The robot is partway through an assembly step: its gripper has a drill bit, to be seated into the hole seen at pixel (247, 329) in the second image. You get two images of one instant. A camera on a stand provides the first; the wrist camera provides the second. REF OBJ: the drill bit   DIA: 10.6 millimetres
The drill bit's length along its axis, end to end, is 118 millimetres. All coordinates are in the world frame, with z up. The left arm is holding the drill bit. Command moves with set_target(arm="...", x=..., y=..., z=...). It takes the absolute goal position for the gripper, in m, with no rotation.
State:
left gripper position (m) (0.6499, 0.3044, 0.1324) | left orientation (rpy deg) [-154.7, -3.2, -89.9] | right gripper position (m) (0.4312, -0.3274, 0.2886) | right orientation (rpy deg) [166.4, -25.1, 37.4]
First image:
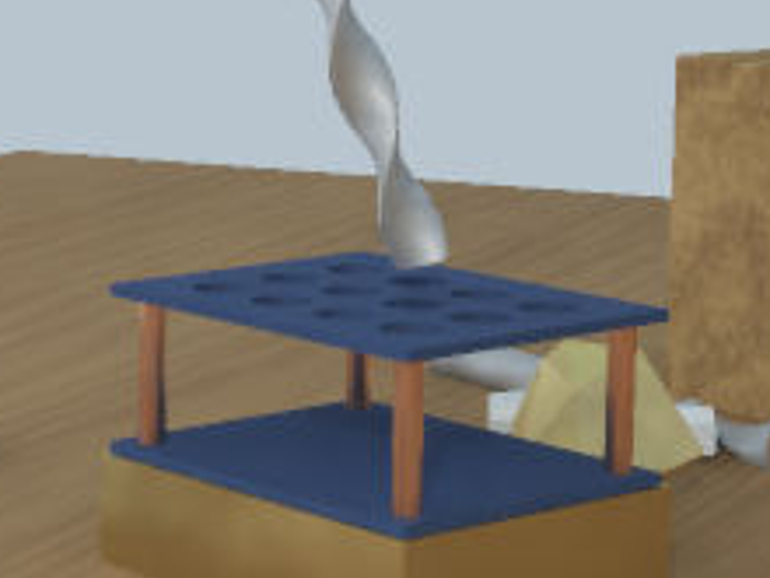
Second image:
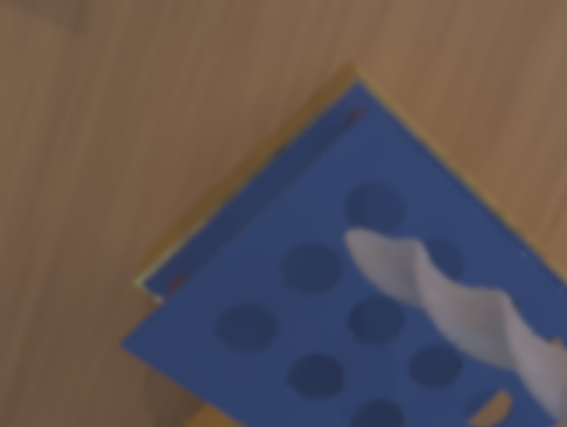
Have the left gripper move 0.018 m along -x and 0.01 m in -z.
set_target(arm="left", x=0.6319, y=0.3044, z=0.1224)
